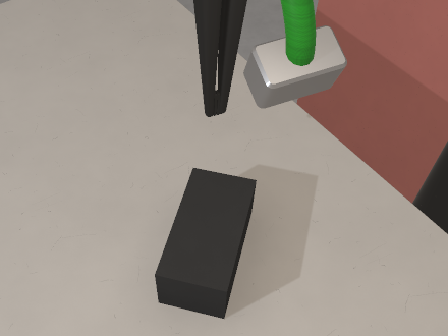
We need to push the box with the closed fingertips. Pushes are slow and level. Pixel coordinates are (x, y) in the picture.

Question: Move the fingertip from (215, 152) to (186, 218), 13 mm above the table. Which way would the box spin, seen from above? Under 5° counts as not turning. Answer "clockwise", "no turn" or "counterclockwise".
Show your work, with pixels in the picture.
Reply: In the picture, it goes mostly down.
The center of mass is at (208, 240). Projected to the push's height, it's at (207, 245).
The push's line passes left of the center of mass.
Pushing down, left of the center of mass, turns it counterclockwise.
Answer: counterclockwise
